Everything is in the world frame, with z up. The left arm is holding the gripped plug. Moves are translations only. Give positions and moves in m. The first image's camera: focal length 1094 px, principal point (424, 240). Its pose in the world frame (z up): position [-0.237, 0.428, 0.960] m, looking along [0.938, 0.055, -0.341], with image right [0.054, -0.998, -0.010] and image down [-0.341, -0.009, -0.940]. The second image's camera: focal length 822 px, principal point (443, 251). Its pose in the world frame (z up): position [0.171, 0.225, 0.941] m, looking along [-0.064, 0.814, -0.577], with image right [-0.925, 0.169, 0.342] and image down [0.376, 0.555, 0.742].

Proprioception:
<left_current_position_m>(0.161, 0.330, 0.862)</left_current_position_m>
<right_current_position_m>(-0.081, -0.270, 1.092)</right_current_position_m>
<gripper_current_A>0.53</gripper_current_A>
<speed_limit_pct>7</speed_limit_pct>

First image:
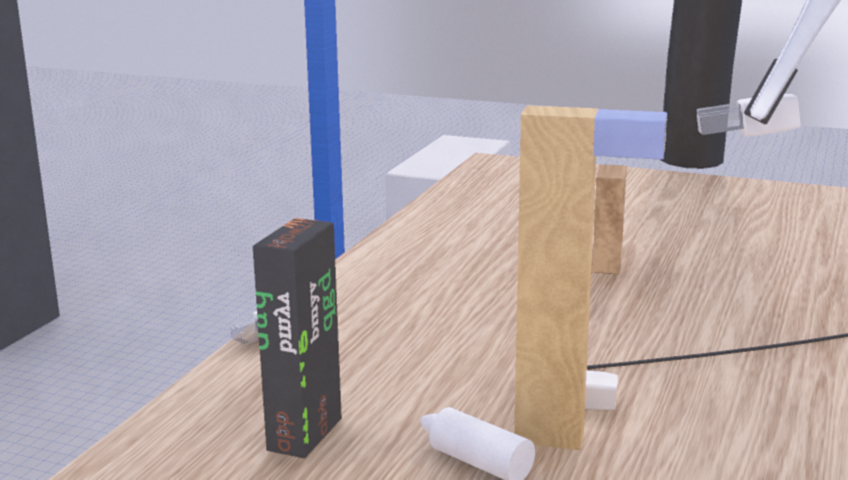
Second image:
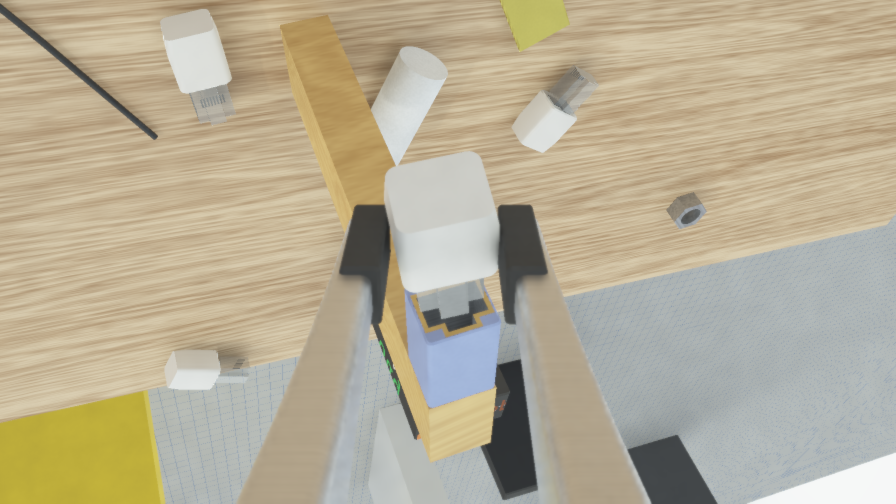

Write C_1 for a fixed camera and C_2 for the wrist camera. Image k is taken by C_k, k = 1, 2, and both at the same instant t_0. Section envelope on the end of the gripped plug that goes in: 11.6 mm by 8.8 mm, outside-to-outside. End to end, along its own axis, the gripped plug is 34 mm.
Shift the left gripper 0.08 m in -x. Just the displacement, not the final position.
(-0.080, 0.000, 0.000)
